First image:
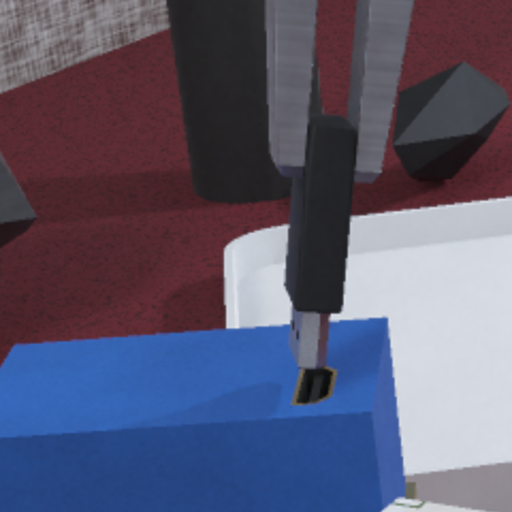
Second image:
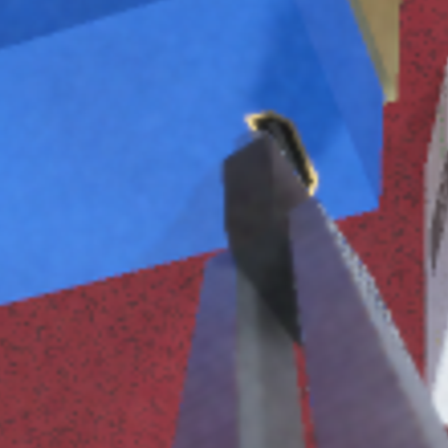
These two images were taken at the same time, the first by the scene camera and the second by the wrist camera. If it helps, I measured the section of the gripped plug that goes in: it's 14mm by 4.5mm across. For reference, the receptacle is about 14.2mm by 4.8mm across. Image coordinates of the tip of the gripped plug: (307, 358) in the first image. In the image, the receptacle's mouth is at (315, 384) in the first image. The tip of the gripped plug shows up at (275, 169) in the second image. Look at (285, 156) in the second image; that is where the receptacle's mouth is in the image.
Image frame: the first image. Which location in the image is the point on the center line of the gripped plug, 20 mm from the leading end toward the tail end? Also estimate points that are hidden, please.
(318, 229)
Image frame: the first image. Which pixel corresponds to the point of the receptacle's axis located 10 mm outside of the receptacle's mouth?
(307, 324)
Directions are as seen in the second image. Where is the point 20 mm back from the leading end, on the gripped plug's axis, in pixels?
(282, 229)
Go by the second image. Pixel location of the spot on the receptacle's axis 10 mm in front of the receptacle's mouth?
(280, 197)
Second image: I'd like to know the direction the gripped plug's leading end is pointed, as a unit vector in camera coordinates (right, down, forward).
[-0.05, -0.40, 0.92]
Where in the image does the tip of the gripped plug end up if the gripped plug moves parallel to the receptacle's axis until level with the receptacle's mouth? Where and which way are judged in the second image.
(278, 153)
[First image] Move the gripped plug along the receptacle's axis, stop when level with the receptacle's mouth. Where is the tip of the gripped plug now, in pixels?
(310, 383)
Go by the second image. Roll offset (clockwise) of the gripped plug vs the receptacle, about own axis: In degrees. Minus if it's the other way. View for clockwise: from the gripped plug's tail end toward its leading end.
-12
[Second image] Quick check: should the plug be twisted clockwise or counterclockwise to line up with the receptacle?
clockwise
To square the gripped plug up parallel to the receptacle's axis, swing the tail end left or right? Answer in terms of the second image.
left
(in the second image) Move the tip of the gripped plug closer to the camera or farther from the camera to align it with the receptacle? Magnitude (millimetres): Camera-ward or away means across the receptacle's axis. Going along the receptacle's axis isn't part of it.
0.4 mm farther
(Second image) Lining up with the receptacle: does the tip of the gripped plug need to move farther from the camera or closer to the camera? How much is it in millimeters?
0.4 mm farther
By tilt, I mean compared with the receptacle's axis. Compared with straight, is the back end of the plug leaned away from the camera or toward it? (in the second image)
Toward the camera
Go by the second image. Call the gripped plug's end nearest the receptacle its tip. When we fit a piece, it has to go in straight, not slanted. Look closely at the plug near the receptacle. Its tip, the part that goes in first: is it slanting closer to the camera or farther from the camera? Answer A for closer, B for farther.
B
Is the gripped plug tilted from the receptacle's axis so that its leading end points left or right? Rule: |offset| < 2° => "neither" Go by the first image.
left
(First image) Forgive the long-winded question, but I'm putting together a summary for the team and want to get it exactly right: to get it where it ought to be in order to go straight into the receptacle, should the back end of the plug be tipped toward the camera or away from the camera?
Toward
